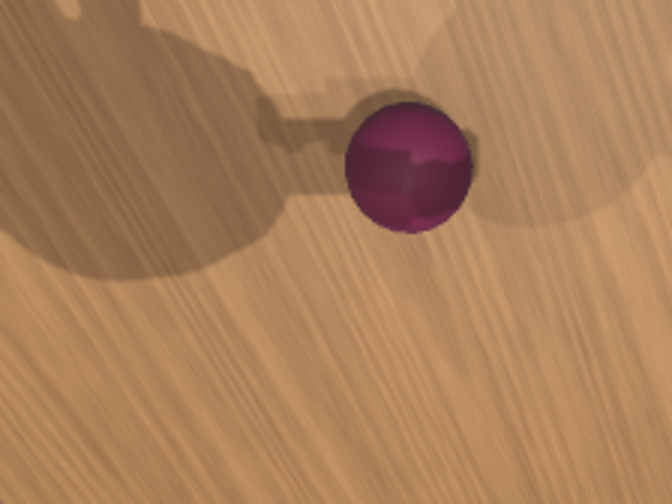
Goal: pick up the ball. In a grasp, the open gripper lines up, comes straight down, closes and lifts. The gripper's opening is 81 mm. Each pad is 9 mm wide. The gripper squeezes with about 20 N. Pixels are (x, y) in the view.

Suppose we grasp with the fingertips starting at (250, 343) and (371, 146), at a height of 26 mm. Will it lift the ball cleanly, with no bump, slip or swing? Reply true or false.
false
